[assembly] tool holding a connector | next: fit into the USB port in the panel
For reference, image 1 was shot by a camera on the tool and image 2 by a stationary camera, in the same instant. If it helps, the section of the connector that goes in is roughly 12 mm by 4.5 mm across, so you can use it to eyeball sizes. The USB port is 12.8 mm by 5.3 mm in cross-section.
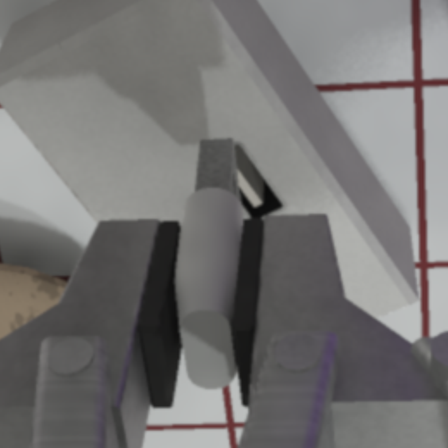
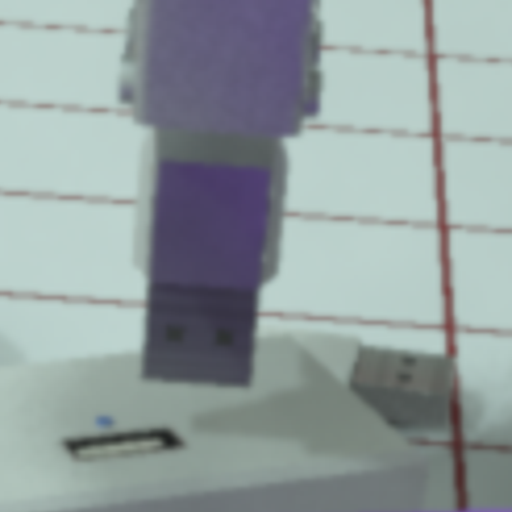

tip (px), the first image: (221, 174)
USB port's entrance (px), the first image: (246, 182)
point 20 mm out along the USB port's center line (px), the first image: (238, 282)
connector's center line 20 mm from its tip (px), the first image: (213, 280)
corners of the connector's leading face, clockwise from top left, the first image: (199, 138), (233, 136), (241, 209), (209, 211)
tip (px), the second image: (196, 376)
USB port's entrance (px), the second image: (123, 444)
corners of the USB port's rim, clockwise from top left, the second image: (59, 440), (167, 427), (187, 447), (78, 461)
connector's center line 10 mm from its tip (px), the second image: (203, 289)
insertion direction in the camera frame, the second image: [-0.06, 0.81, 0.58]
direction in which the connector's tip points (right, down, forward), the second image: [-0.05, 0.80, 0.60]
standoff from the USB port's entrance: 7.4 mm
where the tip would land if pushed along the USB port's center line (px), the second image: (191, 440)
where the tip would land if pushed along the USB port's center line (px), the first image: (224, 141)
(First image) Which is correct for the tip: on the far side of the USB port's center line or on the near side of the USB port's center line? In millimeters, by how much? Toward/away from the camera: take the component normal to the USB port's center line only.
near side, 6.7 mm
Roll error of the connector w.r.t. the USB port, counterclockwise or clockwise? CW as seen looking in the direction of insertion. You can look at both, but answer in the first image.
clockwise
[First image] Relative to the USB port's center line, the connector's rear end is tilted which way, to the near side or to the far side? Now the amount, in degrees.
0°
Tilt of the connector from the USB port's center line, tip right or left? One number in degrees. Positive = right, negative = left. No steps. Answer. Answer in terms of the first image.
-2
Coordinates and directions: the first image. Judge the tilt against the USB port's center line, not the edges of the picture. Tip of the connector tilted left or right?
Left
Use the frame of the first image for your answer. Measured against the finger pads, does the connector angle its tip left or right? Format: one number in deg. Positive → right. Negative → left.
-3
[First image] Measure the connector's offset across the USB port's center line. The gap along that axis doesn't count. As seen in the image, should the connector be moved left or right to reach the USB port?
Right
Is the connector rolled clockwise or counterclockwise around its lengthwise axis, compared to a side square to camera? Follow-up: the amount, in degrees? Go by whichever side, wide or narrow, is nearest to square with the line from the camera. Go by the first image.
counterclockwise, 9°
